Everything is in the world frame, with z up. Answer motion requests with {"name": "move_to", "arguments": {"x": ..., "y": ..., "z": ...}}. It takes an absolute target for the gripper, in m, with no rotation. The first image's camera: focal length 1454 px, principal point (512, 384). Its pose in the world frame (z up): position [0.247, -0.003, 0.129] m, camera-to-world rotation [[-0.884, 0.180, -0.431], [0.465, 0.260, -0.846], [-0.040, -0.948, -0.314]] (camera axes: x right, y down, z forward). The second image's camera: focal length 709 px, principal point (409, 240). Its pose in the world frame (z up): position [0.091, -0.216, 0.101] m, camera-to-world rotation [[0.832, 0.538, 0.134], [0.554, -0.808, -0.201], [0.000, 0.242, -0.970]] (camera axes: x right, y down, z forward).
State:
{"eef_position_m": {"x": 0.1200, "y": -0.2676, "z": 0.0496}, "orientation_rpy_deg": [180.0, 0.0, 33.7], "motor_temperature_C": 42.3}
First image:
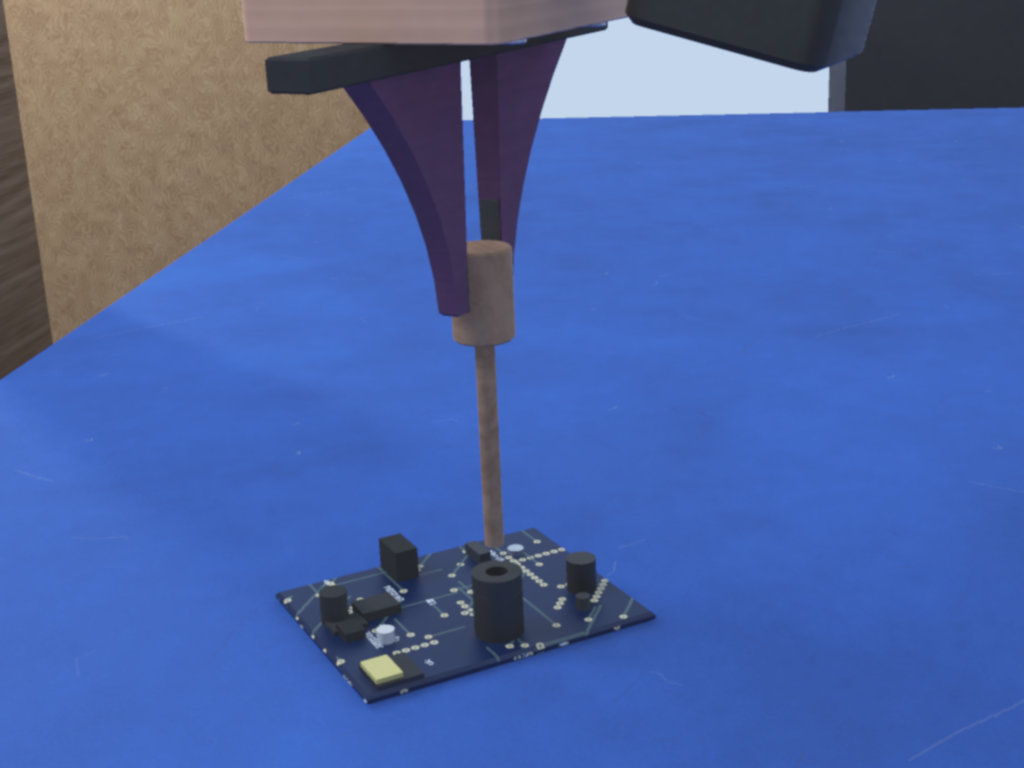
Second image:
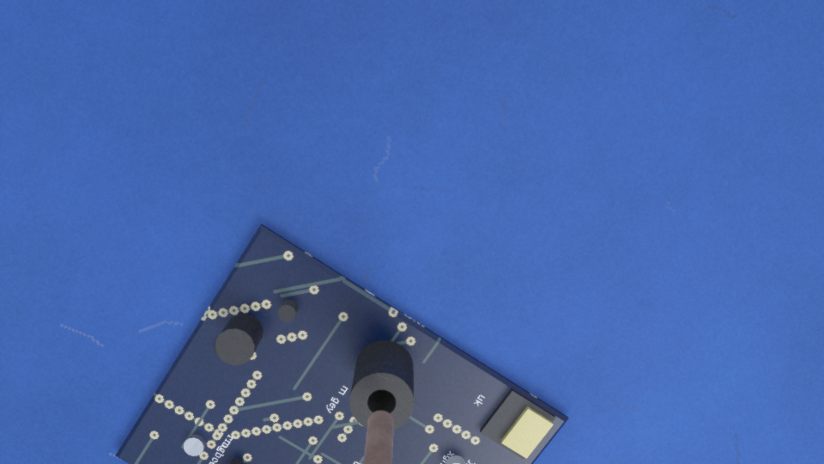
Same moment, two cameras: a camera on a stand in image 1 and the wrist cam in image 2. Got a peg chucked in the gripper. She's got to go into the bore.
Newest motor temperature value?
42.3 C
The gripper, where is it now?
{"x": 0.1200, "y": -0.2676, "z": 0.0496}
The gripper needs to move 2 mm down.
{"name": "move_to", "arguments": {"x": 0.1200, "y": -0.2676, "z": 0.0476}}
